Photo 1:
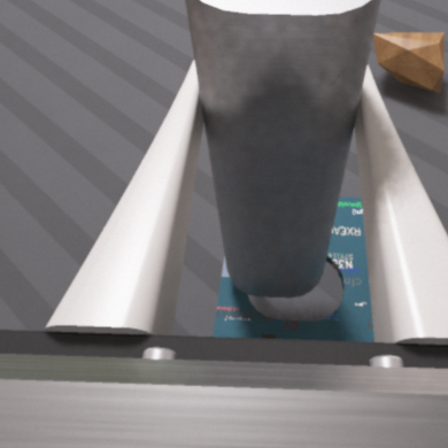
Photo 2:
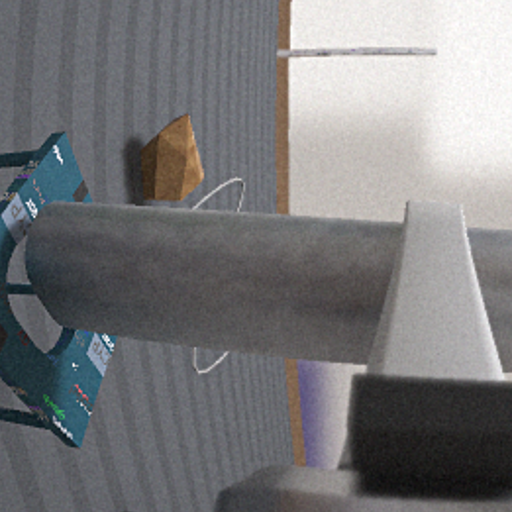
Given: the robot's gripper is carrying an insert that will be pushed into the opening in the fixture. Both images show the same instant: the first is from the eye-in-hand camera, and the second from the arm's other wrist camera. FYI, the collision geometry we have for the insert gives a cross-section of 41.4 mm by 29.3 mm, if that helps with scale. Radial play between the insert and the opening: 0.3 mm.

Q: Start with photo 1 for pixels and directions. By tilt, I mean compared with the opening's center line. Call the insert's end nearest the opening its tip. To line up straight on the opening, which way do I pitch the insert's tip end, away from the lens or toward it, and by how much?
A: Toward the lens, 4°
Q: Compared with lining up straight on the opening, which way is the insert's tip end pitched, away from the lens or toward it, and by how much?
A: Away from the lens, 4°
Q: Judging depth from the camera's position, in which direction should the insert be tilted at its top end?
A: Away from the camera's position
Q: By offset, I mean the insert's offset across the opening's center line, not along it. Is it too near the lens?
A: No
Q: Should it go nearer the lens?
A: Yes
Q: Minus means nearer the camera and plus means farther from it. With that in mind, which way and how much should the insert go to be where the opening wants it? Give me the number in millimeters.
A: -5.2 mm
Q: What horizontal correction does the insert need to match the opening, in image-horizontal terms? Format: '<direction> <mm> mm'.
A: right 8.2 mm
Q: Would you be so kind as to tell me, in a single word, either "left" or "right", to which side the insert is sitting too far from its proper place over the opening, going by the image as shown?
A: left
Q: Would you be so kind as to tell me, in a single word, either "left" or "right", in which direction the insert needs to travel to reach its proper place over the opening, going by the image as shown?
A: right
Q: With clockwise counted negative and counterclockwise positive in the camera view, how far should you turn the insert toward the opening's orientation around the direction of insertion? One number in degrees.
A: -2°
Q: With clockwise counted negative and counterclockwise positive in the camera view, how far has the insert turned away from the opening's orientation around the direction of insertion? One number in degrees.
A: +2°
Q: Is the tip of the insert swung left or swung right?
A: It's swung left.
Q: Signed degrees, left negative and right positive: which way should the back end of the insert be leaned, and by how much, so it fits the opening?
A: -2°
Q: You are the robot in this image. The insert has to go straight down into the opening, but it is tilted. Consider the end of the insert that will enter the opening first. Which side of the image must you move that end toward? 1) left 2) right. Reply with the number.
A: 2
